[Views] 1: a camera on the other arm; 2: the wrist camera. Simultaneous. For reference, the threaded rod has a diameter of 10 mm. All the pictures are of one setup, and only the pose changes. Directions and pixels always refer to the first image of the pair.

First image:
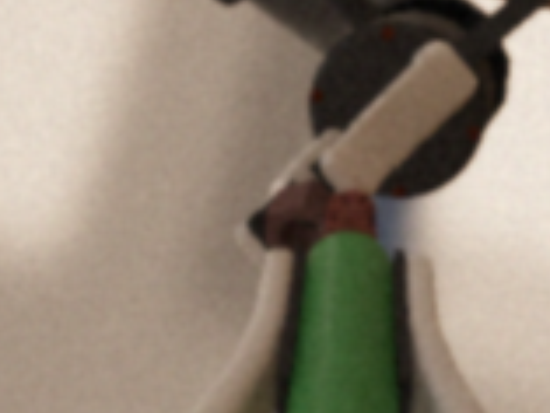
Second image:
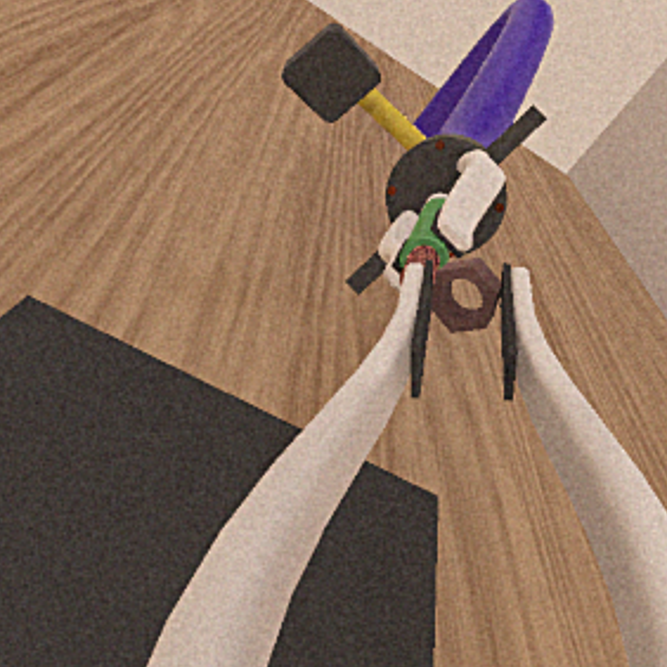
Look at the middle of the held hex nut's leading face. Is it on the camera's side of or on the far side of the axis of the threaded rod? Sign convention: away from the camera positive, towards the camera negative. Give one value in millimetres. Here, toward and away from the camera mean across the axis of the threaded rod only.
11.1
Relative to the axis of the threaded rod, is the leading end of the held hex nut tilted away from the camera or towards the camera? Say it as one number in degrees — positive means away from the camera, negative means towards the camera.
12
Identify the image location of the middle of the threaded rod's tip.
(352, 210)
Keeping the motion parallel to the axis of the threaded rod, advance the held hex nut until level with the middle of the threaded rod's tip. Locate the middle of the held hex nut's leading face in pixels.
(300, 253)

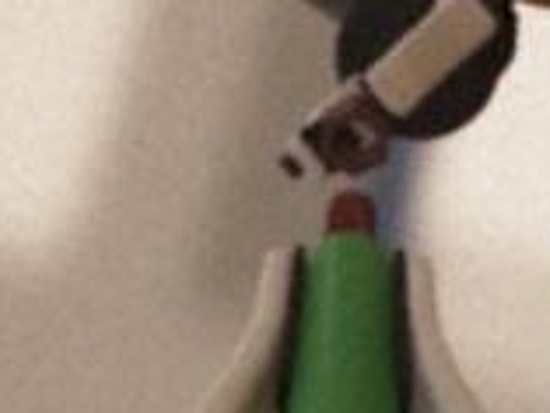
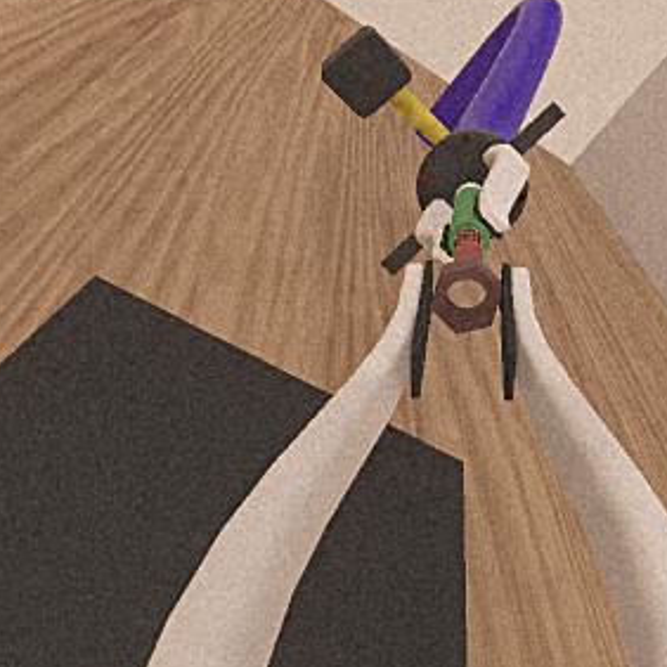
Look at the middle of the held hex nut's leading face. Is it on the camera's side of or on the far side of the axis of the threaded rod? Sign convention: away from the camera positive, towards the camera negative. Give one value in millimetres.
0.0
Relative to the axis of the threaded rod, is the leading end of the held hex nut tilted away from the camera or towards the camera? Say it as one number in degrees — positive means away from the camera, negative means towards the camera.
0
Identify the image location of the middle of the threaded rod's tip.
(352, 210)
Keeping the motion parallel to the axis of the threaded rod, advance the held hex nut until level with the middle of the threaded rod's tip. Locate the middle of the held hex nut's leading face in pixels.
(352, 210)

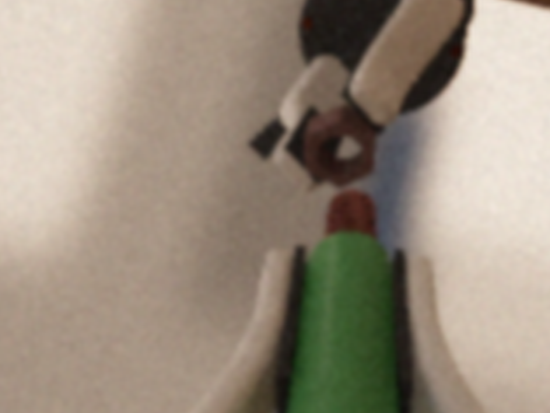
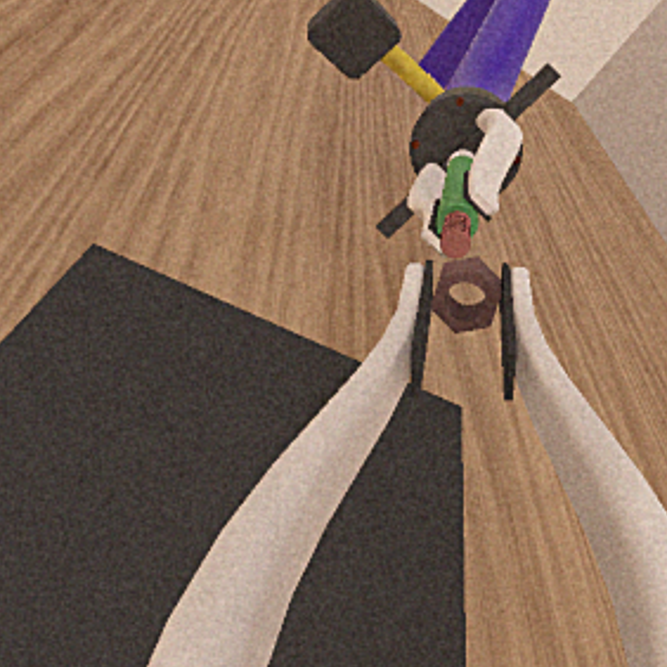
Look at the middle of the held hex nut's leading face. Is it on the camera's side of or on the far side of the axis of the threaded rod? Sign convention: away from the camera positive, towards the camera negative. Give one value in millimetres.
3.1
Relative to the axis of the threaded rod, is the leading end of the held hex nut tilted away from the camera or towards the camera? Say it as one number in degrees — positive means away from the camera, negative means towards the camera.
3
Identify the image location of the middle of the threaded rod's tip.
(352, 210)
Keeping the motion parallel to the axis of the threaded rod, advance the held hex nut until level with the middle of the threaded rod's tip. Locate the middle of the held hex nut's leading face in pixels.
(334, 222)

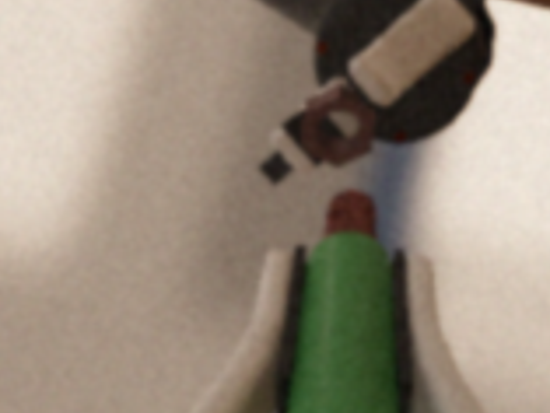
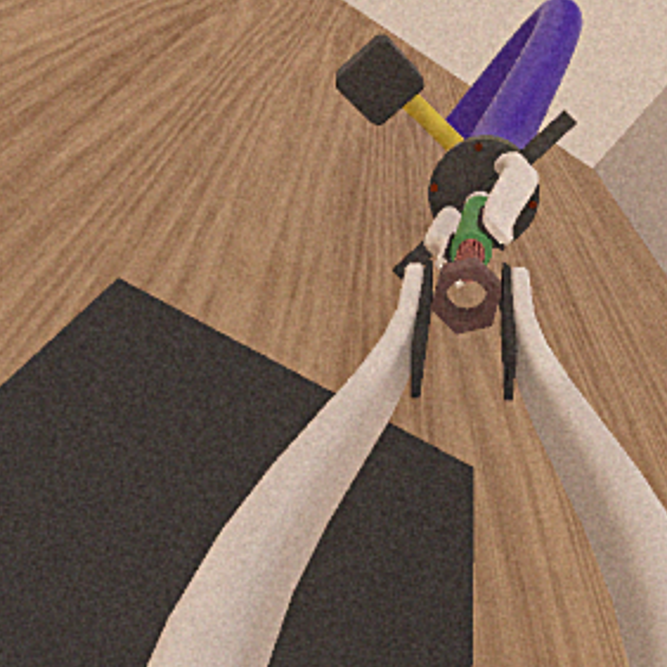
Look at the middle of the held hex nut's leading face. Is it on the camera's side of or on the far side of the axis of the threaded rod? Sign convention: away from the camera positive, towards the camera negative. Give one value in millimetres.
-2.0
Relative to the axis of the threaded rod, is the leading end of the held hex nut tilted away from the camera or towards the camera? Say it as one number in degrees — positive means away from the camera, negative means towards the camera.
-2
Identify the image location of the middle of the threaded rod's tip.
(352, 210)
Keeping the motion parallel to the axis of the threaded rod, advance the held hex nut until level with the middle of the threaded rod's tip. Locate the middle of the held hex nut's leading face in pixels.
(332, 200)
